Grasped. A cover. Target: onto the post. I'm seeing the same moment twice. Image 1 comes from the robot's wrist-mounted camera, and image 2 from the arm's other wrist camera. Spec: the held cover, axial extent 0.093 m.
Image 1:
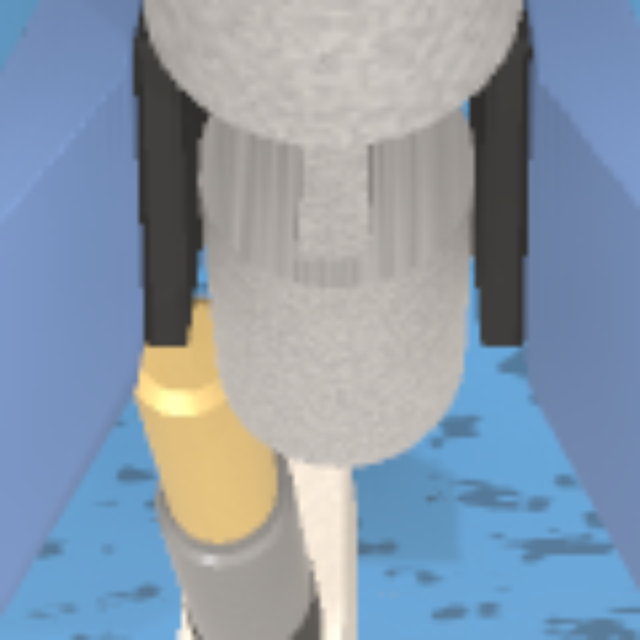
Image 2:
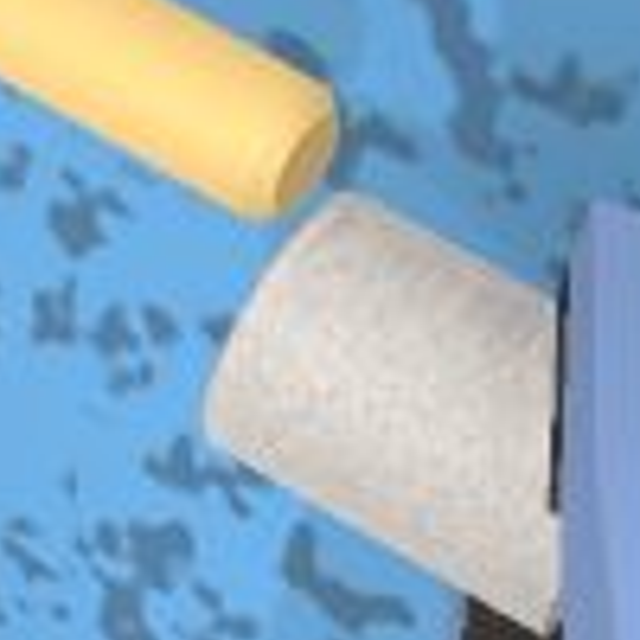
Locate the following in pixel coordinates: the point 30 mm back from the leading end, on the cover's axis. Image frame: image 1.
x=334, y=64

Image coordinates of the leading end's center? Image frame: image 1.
x=340, y=348

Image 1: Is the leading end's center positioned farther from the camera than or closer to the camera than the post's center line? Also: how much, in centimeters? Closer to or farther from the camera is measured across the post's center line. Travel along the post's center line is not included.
Closer, 0.28 cm

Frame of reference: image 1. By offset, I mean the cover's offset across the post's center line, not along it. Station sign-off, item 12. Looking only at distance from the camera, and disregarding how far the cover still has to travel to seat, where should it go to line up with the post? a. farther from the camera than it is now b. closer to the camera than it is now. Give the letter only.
a

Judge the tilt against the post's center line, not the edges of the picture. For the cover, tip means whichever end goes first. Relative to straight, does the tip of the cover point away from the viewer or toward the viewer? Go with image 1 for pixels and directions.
toward

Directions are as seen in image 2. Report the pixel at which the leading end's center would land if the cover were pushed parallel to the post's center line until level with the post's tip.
x=270, y=308

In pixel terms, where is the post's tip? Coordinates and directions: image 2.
x=306, y=164

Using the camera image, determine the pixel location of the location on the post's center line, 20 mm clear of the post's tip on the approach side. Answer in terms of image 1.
x=145, y=189

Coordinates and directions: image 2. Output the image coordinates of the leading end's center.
x=280, y=314

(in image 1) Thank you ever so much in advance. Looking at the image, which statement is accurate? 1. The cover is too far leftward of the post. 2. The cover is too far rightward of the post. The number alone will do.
2

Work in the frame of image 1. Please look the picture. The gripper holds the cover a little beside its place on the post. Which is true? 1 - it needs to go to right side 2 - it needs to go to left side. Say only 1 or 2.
2

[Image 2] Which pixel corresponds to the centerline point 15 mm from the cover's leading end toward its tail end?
x=519, y=451

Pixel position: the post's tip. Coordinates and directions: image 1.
x=186, y=347

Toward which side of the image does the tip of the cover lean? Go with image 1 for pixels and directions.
Left

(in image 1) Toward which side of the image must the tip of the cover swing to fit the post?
Right

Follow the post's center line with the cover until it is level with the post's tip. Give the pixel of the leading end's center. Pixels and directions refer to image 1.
x=341, y=352

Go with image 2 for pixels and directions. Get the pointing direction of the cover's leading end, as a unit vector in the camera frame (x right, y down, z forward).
[-0.87, -0.49, 0.10]

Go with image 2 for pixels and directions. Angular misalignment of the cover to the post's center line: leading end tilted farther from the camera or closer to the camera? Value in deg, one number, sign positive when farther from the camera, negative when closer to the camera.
-4

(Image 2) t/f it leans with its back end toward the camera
false

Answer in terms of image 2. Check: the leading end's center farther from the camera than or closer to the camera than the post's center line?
Farther

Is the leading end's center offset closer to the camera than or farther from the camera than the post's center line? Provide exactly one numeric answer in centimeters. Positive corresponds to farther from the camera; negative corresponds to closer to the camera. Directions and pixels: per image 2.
0.65
